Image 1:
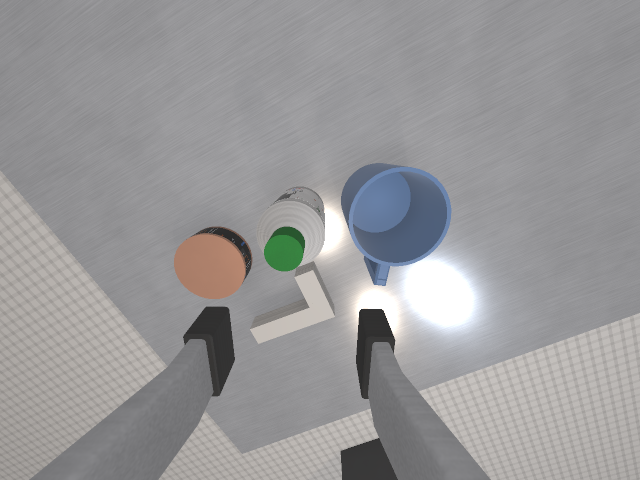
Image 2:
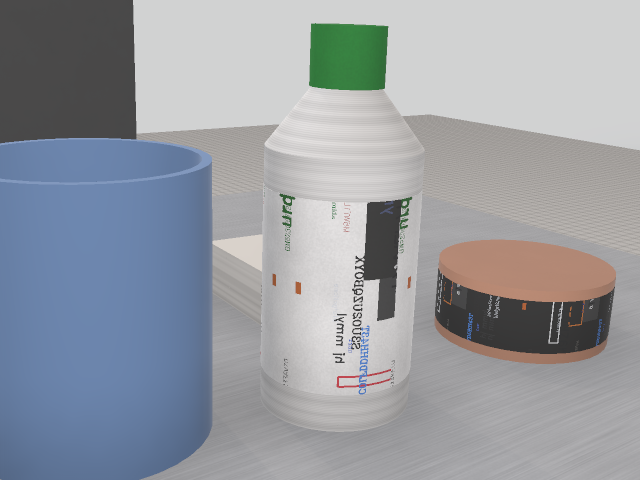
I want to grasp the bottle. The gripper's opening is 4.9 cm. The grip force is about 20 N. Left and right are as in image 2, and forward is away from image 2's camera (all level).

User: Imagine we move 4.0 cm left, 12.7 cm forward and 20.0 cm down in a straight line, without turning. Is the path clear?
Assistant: Yes.
